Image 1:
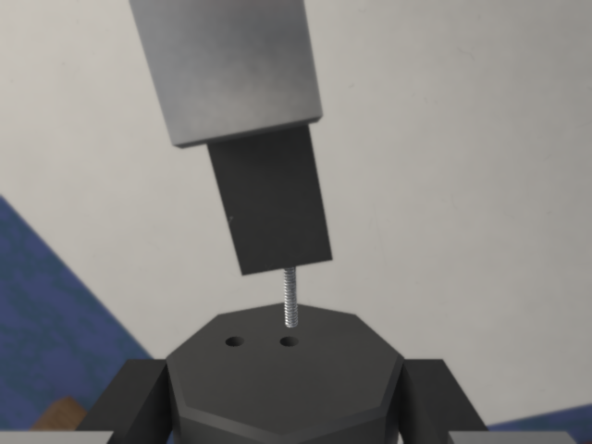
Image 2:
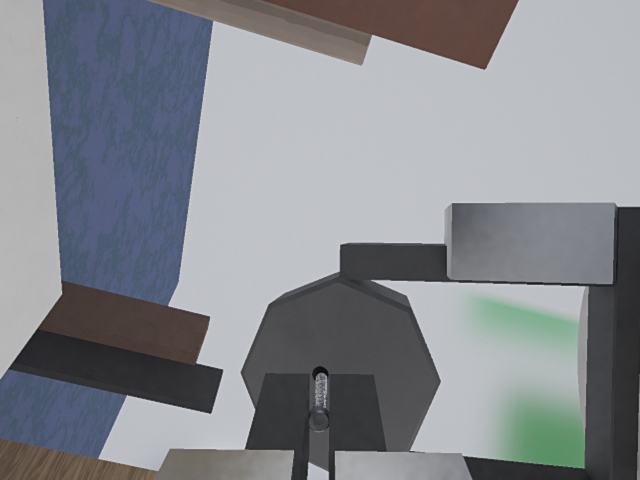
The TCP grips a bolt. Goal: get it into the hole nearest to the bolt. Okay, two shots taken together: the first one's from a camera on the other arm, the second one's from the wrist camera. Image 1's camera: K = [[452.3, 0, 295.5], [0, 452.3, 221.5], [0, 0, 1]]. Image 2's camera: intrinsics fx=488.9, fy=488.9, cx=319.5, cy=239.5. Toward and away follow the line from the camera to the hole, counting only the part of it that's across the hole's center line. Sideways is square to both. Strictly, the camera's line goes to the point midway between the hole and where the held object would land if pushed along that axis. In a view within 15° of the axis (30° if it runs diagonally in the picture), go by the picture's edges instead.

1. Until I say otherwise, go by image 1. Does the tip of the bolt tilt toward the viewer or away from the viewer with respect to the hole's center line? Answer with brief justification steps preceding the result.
If it were straight, the bolt would be seen about 61° from end-on
It's seen about 55° from end-on
Its rear end leans 61 - 55 = 6° toward the viewer, so its tip points away from the viewer
=> Away

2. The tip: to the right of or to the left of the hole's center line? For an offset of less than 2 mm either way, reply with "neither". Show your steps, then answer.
Tip at (291, 324), hole at (289, 341)
Gap along the axis ≈ 5.1 mm
Pushed straight in, it lands at (291, 343)
Its miss has a component of 2.3 px to the right
Scale that way ≈ 4.2 px/mm
Offset = 2.3 / 4.2 = 0.5 mm
=> neither

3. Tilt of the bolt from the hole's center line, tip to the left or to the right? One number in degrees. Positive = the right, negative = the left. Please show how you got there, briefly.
Tip at (291, 324)
10 mm back along its center line: (290, 287)
If it were straight, that would be at (291, 284)
The difference has a component of 1.1 px to the left
At about 4.41 px/mm, that's 1.1 / 4.41 = 0.2 mm
Its rear end leans asin(0.2 / 10) = 1° that way, so its tip points to the right
=> 1

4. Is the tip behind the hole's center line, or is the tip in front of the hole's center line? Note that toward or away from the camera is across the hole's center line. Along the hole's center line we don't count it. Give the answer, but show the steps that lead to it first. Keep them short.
Image 1: tip at (291, 324), hole at (289, 341)
Image 2: tip at (321, 378), hole at (320, 374)
Let g be the gap along the axis, d the offset away from image 1's camera, and s the offset to the right in image 1
s ≈ 0.5 mm
In image 1 it looks 3.9 mm out along the axis: 0.86 g + 0.51 d = 3.9
In image 2 it looks 0.7 mm across the axis (right is positive): -0.92 d - 0.39 s = 0.7
Solving: g = 5.1 mm, d = -1.0 mm
=> In front
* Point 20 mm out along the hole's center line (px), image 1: (288, 263)
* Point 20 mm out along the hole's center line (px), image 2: (309, 400)
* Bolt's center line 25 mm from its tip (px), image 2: (319, 418)
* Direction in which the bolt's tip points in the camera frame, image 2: [0.02, -0.05, 1.00]
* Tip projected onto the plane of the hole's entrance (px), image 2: (323, 372)

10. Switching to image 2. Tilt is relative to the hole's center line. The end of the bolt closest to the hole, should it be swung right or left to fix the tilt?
It should be swung right.

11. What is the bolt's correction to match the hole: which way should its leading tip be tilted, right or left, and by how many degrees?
Right, 6 degrees

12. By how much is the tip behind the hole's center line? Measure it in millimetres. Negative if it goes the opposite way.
-0.9

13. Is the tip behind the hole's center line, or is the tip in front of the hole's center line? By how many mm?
In front, 0.9 mm
